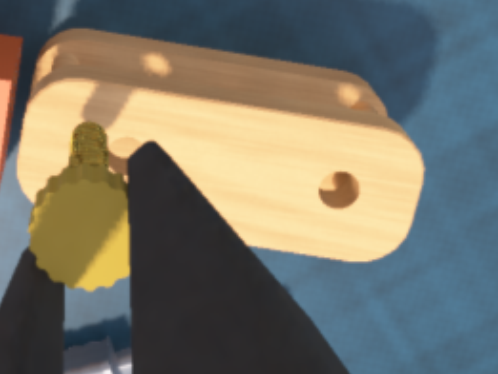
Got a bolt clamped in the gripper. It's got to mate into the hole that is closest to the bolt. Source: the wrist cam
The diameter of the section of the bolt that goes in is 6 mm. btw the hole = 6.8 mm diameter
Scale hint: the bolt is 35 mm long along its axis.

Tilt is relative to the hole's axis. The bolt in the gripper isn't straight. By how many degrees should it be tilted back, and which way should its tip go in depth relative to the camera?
4°, tip toward the camera
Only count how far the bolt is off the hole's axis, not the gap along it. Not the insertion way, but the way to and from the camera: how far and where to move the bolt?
5 mm farther from the camera
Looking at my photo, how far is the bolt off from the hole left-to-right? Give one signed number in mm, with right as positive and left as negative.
-6 mm
